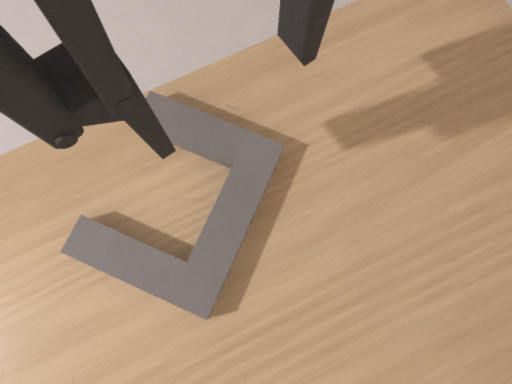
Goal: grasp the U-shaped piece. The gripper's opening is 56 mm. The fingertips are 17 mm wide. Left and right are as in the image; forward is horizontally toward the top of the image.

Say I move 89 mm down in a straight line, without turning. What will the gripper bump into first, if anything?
The table
